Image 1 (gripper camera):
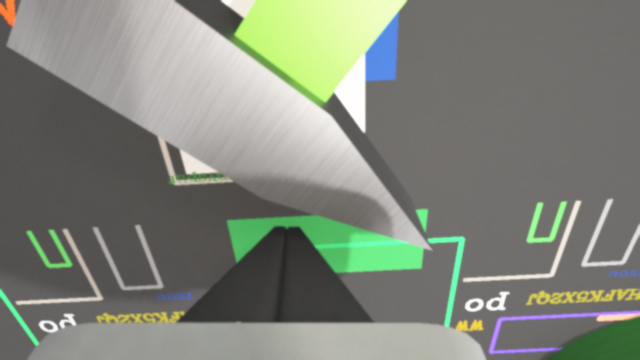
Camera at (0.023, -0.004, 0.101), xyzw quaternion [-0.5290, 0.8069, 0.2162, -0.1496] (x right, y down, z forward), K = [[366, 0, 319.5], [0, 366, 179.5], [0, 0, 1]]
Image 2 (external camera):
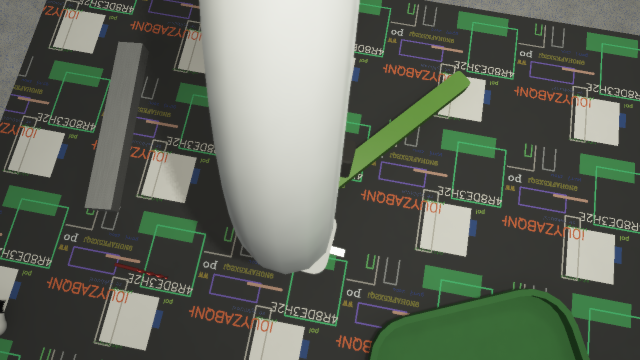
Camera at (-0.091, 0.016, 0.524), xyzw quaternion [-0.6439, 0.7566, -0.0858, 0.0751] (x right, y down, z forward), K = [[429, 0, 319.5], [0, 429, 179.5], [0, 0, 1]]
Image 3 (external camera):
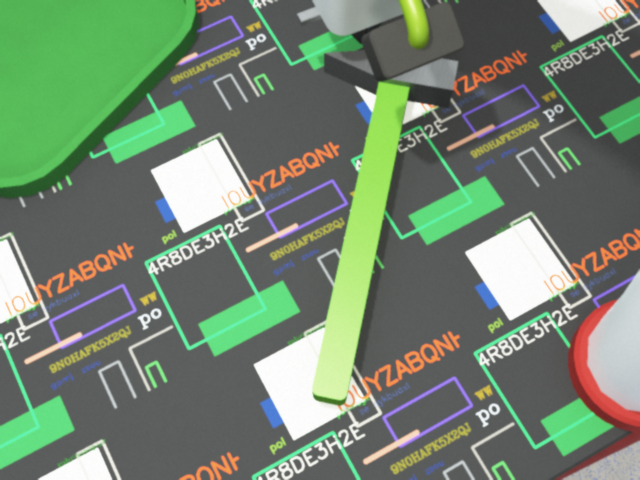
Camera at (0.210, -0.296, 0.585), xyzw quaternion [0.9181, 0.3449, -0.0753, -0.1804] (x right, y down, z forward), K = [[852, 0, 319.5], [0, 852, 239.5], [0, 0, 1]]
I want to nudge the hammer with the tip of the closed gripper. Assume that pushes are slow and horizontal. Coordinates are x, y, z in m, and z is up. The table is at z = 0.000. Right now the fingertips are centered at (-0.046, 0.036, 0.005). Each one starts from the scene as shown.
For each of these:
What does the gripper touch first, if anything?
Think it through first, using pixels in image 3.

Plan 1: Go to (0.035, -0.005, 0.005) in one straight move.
Path of the gripper's tip: (362, 38) to (408, 128)
Height above the table: 0.005 m to 0.005 m
After 0.016 m, a finger hits the hammer at (360, 50).
Answer: The hammer

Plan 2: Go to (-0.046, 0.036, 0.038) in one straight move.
Path of the gripper's tip: (362, 38) to (363, 12)
Height above the table: 0.005 m to 0.038 m
Nothing is in the way.
Answer: Nothing
